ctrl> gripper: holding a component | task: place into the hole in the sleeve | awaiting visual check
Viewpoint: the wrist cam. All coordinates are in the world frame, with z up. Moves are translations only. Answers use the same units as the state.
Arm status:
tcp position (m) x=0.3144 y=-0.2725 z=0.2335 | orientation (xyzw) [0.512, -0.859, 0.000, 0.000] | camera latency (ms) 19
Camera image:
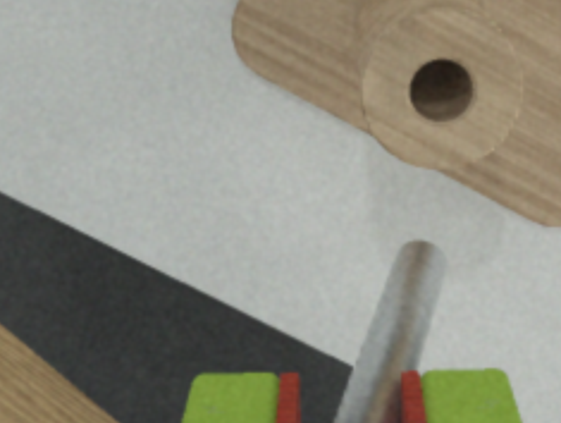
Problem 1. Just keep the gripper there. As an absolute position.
x=0.3144 y=-0.2725 z=0.2335
